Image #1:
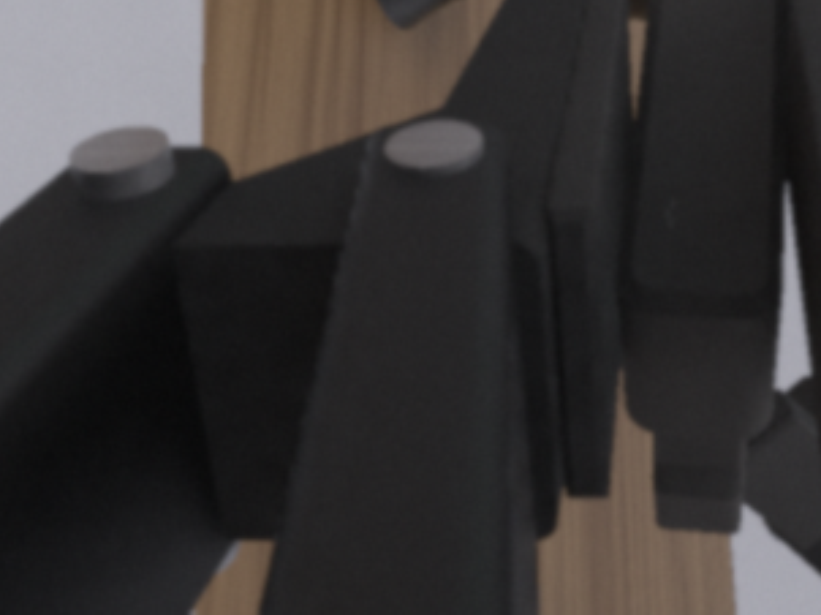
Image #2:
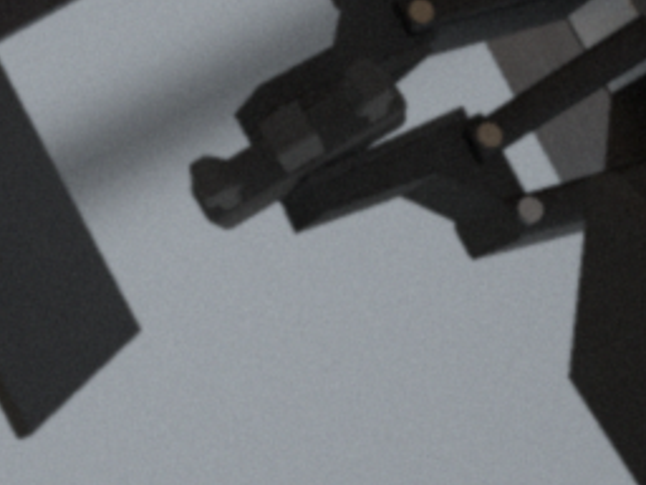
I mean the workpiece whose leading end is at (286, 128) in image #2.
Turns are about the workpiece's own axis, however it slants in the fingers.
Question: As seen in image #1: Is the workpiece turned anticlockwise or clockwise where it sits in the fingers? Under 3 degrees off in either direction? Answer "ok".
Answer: clockwise

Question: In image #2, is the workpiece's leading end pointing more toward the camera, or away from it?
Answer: toward
